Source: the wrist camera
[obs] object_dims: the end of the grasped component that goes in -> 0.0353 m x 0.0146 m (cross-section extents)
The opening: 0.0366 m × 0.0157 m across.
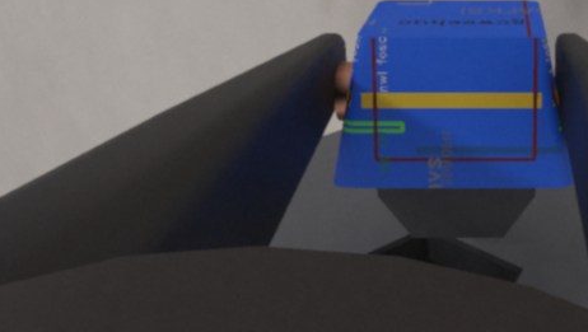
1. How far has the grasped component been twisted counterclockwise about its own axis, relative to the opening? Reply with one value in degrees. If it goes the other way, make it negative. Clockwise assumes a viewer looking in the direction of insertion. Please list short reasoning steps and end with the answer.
Across its leading end, its midline runs from (416, 227) to (501, 227)
Matched to the opening, that would run from (426, 213) to (493, 242)
So it's rolled about 36° counterclockwise
=> +36
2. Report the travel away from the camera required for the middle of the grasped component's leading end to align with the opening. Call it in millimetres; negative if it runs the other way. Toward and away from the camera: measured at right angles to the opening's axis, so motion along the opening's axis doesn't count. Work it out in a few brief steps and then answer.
Leading end at (458, 227), opening at (451, 264)
Gap along the axis ≈ 9.2 mm
Pushed straight in, it lands at (459, 260)
Its miss has a component of 3.7 px away from the camera
Scale that way ≈ 2.58 px/mm
Offset = 3.7 / 2.58 = 1.4 mm
=> -1.4
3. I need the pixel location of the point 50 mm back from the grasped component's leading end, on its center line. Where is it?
(455, 27)
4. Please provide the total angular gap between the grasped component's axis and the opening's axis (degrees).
0 degrees
